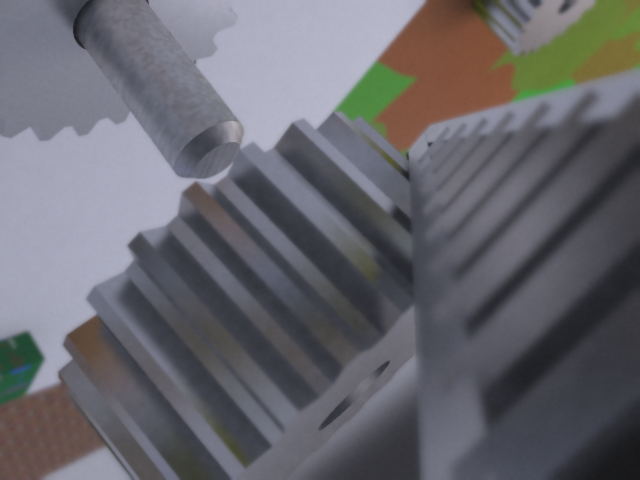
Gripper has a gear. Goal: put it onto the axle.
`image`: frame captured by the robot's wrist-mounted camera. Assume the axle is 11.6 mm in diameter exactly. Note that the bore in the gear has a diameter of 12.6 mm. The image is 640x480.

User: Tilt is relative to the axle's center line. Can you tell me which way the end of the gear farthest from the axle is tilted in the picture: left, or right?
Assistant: Right

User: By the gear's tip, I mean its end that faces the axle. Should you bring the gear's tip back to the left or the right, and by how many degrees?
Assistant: The right, 7°

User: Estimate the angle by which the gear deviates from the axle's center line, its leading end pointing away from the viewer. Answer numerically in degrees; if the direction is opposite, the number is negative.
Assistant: 3

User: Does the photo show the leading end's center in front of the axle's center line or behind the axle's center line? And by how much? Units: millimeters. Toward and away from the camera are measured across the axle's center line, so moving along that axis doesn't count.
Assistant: 1.0 mm behind

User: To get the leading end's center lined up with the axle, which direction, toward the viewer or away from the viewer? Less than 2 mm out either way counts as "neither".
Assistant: neither

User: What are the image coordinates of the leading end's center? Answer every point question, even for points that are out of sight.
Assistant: (234, 265)

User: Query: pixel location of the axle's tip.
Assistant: (217, 160)

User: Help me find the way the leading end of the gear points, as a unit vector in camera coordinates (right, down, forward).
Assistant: [-0.68, -0.68, 0.29]

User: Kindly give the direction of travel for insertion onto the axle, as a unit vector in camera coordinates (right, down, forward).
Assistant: [-0.59, -0.76, 0.26]

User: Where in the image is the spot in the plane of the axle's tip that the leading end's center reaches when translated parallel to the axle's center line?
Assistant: (180, 190)

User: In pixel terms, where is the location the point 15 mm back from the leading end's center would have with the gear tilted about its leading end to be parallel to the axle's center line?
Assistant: (298, 355)
